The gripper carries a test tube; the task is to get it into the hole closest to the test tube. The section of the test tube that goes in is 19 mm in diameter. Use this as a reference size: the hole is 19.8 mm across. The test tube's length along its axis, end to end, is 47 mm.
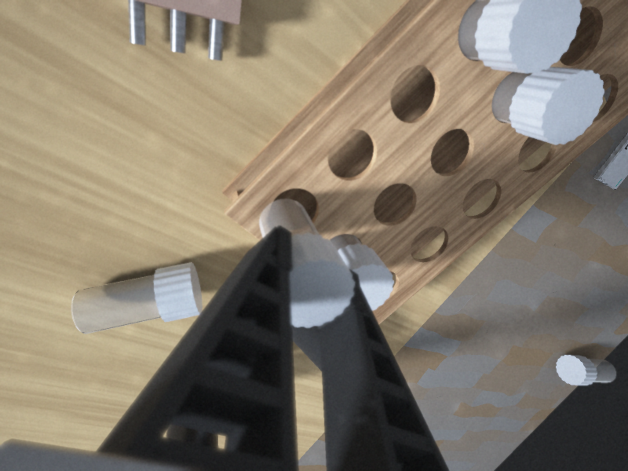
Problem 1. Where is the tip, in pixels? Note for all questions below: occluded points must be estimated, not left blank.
x=283, y=220

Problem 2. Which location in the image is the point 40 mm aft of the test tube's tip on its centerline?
x=308, y=280

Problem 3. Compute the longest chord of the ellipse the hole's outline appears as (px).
50 px

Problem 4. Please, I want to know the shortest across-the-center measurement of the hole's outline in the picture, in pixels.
44 px

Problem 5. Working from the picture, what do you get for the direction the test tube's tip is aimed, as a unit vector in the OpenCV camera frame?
[-0.26, -0.48, 0.84]

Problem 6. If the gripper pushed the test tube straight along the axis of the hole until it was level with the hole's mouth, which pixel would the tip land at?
x=282, y=218

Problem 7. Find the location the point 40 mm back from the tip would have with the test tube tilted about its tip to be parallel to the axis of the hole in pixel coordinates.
x=308, y=280
